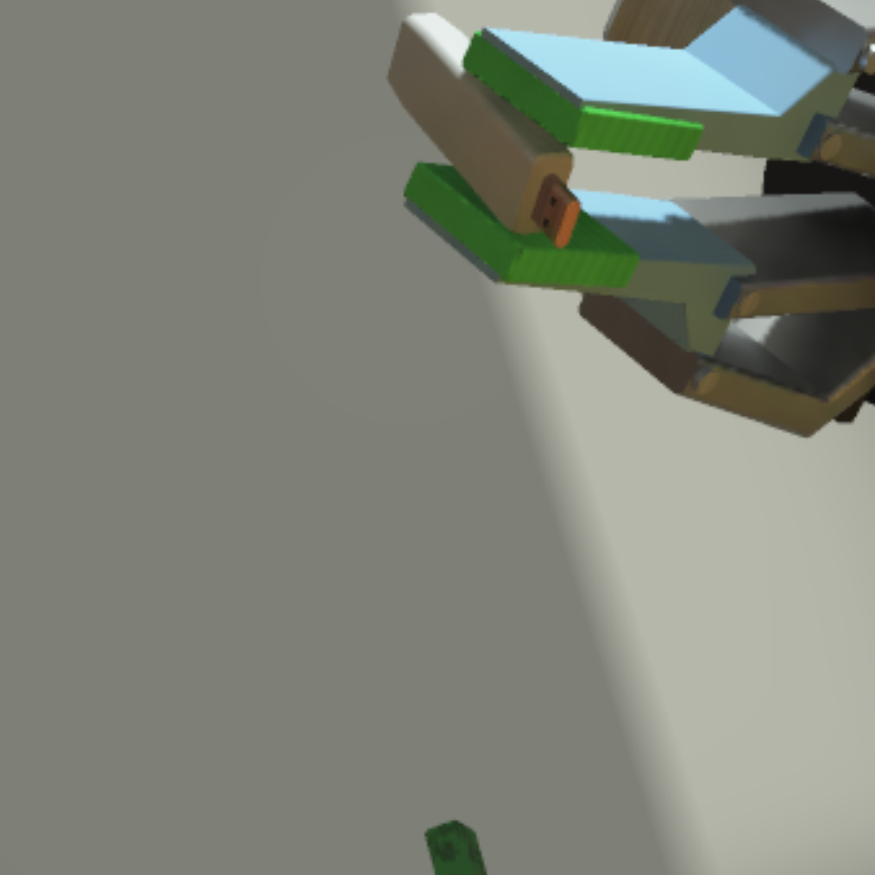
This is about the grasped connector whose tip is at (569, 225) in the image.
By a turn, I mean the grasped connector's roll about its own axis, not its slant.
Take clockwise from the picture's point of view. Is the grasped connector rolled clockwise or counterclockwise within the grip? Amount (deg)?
15 degrees counterclockwise
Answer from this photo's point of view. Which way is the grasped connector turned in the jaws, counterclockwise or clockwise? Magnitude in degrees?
15 degrees counterclockwise
